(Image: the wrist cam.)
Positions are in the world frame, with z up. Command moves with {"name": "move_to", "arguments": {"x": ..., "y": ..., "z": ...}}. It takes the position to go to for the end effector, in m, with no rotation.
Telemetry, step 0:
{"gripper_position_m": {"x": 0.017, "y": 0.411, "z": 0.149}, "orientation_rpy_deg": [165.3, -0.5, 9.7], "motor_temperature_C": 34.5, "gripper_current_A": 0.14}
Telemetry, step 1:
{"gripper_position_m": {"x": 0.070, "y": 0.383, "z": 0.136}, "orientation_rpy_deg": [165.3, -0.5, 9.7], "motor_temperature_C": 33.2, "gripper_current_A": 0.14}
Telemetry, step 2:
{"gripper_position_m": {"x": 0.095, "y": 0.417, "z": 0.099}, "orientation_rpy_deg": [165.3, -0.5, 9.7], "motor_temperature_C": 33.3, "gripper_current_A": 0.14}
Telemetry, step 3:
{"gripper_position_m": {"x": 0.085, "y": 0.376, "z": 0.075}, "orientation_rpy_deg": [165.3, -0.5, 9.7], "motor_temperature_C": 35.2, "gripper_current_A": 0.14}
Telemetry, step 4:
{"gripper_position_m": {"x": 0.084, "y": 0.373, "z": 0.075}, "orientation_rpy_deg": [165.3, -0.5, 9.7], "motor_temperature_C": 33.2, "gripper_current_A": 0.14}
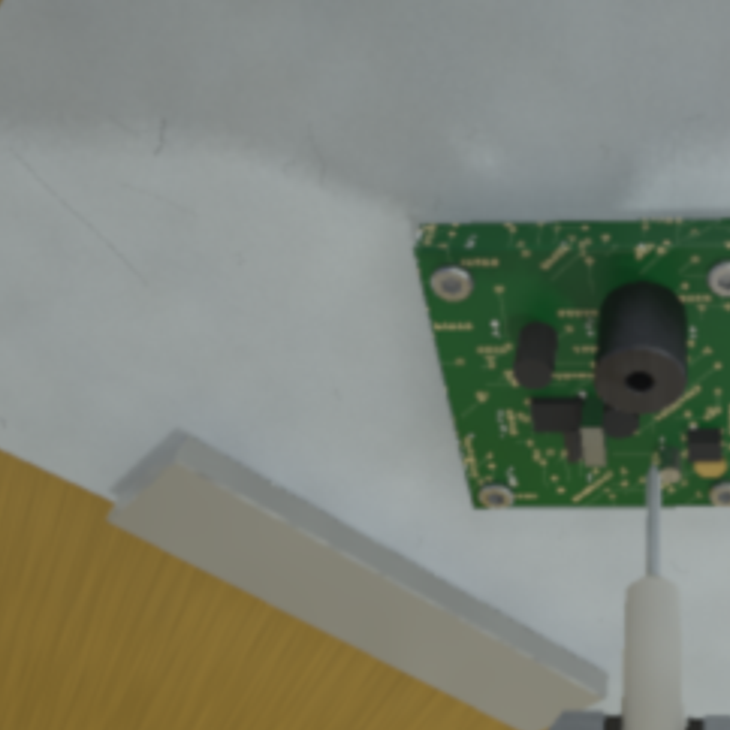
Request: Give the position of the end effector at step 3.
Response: {"x": 0.085, "y": 0.376, "z": 0.075}
